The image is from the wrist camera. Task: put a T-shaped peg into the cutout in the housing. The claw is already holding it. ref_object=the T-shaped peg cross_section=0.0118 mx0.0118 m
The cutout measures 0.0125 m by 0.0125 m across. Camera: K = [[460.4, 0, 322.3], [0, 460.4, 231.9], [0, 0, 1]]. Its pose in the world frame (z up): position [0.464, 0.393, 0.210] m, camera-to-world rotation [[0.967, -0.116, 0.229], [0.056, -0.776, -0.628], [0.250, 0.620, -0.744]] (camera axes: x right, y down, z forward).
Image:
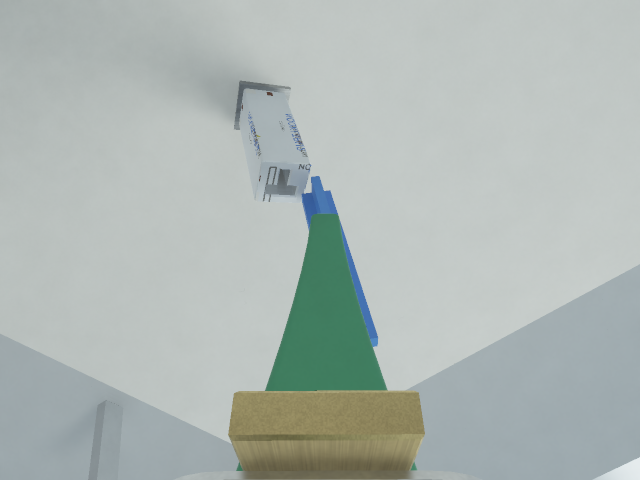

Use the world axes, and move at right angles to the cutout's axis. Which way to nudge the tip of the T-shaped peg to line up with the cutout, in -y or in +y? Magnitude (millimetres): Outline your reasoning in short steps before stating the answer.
Move right ≈ -11.8 mm, along [0.96, 0.28, 0.04]
Move away from the camera ≈ -6.0 mm, along [0.28, -0.96, -0.07]
y: -11.8 × 0.28 + -6.0 × -0.96 = 2.5 mm
Answer: 2.5 mm +y

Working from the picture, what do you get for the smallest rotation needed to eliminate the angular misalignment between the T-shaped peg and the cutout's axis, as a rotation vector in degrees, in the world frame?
[3, 4, 0]

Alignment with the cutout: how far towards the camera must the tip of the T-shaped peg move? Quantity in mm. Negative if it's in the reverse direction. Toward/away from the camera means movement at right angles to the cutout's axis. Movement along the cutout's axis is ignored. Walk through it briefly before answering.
Leading end at (315, 188), cutout at (282, 183)
Gap along the axis ≈ 2.1 mm
Pushed straight in, it lands at (314, 185)
Its miss has a component of 11.7 px away from the camera
Scale that way ≈ 1.95 px/mm
Offset = 11.7 / 1.95 = 6.0 mm
Answer: 6.0

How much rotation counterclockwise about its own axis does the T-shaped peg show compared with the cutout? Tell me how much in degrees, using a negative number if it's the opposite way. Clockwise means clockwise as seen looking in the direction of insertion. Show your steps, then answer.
Across its leading end, its midline runs from (301, 190) to (330, 186)
Matched to the cutout, that would run from (301, 187) to (329, 189)
So it's rolled about 15° counterclockwise
Answer: 15

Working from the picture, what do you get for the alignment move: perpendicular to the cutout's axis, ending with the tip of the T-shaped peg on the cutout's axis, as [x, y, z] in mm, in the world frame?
[-13.1, 2.4, 0.0]

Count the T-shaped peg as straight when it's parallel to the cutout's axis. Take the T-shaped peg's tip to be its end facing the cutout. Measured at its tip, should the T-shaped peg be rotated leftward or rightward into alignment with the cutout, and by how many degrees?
Leftward, 2°

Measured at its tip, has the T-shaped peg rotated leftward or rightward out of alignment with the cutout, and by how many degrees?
Rightward, 2°

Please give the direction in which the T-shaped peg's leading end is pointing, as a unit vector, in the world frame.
[0.08, 0.02, -1.00]
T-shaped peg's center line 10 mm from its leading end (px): (319, 203)
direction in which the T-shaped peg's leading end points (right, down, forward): [-0.17, -0.64, 0.75]
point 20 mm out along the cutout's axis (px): (292, 216)
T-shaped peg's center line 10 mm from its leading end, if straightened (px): (321, 204)
